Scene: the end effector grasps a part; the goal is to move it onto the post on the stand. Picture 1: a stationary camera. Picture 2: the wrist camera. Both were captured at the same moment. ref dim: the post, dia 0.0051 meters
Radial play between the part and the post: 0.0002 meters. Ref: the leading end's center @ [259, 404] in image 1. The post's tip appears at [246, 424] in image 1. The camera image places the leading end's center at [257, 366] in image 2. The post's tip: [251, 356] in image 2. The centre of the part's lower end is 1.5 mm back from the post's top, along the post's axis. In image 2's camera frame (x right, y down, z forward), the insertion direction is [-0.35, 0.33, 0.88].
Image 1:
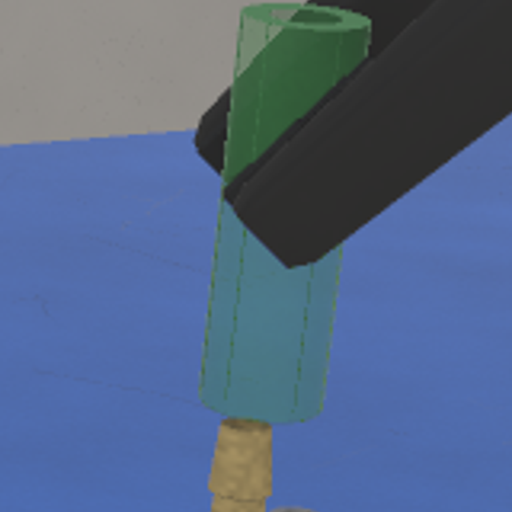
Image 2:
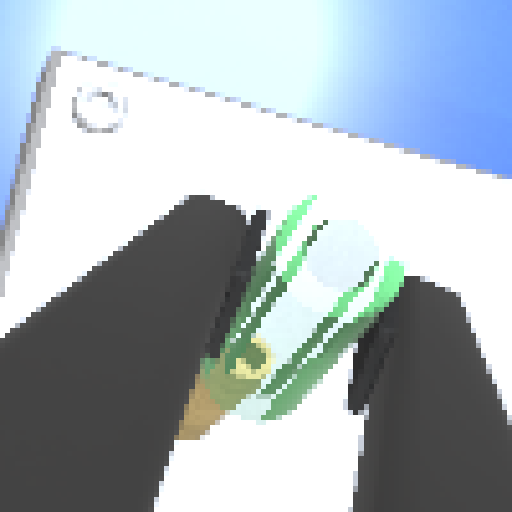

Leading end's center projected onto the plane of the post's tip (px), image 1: [258, 422]
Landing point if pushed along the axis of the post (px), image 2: [252, 370]
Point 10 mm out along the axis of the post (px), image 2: [283, 326]
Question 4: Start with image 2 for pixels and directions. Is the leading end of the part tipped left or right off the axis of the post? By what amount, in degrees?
Right, 4°
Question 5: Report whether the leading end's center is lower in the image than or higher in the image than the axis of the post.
Lower
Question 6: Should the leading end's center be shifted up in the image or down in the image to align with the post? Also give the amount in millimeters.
Up, 1.2 mm
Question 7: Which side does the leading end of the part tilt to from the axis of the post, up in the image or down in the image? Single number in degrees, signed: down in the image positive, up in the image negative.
1
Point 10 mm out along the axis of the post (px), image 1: [257, 299]
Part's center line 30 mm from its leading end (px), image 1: [305, 24]
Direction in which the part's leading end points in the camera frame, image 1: [-0.06, 0.94, 0.35]
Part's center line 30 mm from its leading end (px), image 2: [340, 256]
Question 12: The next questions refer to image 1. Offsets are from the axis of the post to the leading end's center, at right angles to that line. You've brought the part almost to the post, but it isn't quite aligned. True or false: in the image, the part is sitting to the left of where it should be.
False
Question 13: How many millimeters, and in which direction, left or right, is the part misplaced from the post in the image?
0.9 mm, right
